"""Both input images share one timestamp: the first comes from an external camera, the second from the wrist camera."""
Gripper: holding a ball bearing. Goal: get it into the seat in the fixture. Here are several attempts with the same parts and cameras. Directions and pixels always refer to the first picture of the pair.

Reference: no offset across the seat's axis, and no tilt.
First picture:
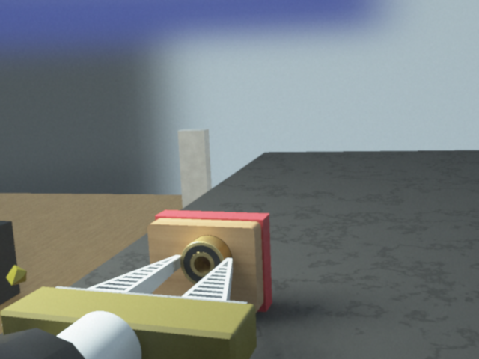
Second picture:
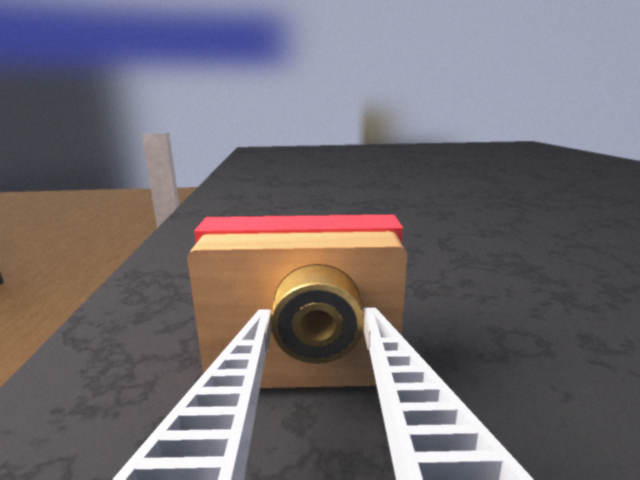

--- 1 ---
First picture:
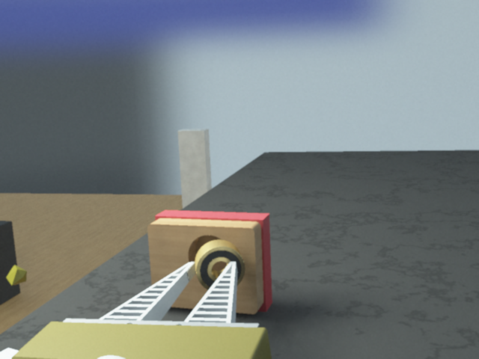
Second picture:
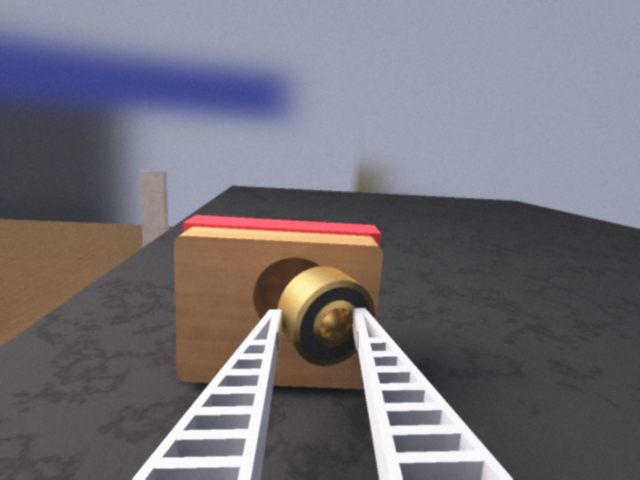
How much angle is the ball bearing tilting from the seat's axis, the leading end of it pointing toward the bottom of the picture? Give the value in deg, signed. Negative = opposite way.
0
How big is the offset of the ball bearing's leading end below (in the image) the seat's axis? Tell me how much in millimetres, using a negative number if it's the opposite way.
0.1
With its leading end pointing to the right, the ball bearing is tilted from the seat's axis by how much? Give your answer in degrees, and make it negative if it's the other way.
-25
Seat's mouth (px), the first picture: [210, 257]
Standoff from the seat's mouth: 8.3 mm
